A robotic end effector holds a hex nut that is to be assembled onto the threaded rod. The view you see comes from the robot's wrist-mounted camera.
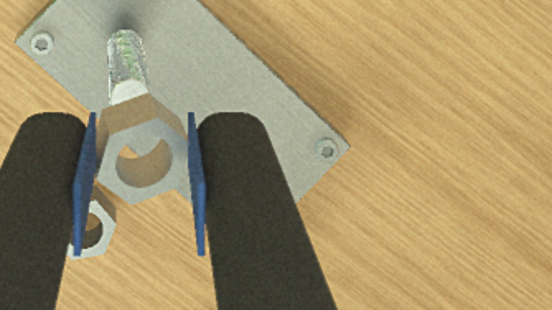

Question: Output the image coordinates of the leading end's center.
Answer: x=135, y=133

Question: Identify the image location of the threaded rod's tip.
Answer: x=130, y=99

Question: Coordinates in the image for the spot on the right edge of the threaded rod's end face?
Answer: x=151, y=96

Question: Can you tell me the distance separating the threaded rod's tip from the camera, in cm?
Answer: 18.2 cm

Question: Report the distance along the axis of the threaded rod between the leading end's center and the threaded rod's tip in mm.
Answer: 26.3 mm

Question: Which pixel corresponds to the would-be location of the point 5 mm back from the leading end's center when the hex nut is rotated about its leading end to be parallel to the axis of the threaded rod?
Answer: x=136, y=146

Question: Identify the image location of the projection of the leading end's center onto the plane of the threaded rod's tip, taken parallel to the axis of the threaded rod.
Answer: x=129, y=80

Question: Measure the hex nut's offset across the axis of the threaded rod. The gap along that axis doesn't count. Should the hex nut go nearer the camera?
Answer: No

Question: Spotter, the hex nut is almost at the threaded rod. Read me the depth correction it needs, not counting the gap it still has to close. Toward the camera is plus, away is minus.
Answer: -4.4 mm

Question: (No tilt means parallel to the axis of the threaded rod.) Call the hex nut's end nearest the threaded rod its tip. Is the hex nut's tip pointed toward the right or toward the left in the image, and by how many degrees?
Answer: Toward the left, 8°

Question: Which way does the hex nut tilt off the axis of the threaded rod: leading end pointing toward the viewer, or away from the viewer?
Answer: toward

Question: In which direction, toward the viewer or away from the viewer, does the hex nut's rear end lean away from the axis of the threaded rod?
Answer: away
